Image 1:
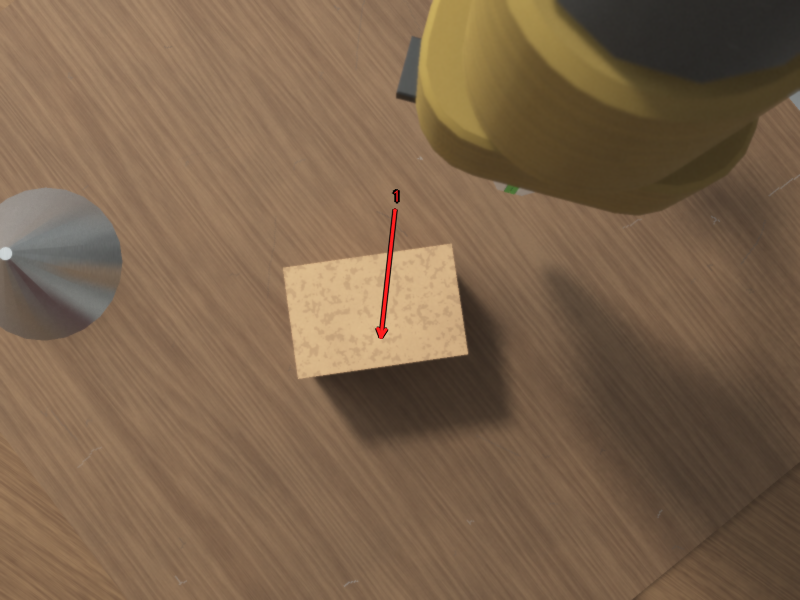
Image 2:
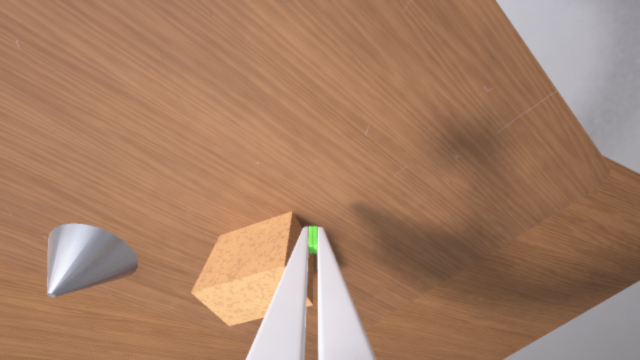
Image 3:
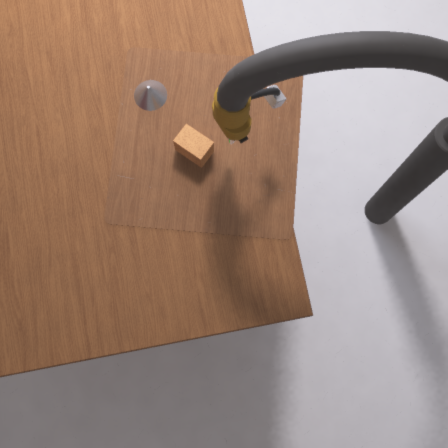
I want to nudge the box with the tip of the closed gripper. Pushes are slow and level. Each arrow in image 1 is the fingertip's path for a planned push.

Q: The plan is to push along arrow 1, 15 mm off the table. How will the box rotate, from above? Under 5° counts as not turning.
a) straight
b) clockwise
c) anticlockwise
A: b
